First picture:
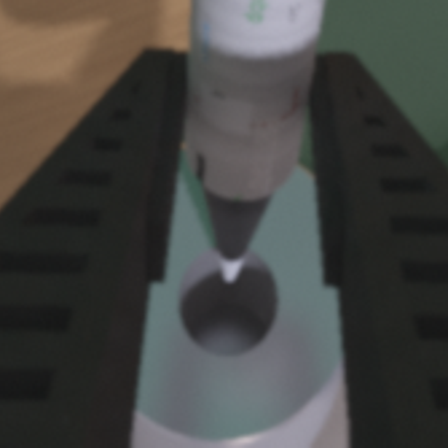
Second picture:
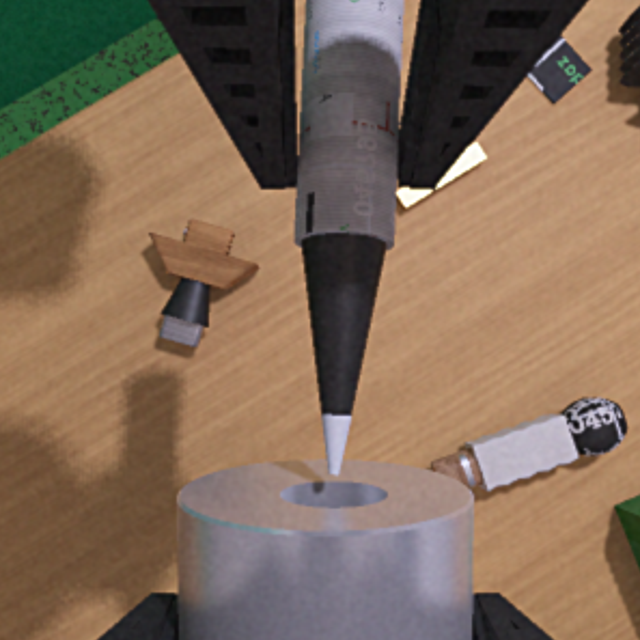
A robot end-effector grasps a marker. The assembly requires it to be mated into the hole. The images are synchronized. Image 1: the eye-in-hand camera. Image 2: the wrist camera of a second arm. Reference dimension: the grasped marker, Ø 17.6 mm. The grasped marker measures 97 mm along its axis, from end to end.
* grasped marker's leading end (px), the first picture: (229, 276)
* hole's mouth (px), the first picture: (228, 298)
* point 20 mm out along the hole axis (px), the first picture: (227, 256)
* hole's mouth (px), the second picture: (333, 493)
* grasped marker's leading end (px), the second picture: (333, 474)
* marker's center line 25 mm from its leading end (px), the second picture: (340, 328)
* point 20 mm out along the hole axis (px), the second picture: (334, 374)
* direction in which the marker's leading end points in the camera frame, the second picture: [-0.05, 1.00, -0.07]
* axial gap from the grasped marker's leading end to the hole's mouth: 2.7 mm
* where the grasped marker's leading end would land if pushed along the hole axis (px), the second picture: (333, 489)
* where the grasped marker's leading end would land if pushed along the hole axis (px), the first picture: (229, 281)
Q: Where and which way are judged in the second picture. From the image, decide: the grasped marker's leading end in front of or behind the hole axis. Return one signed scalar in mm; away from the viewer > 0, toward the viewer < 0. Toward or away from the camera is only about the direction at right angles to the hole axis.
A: 2.7
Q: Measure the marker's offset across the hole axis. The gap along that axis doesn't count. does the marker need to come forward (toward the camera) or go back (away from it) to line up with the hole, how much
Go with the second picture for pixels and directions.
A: forward, 2.7 mm
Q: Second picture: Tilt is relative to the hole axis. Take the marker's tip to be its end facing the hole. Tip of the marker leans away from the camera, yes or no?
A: No
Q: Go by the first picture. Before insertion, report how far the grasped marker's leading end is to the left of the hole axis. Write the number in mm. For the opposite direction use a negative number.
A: -0.2
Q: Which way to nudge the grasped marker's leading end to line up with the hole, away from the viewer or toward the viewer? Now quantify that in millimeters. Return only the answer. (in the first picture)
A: 2.7 mm toward
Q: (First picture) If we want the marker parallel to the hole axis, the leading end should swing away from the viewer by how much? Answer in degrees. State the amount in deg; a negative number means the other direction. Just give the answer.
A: 8
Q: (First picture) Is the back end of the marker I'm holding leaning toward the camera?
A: No.
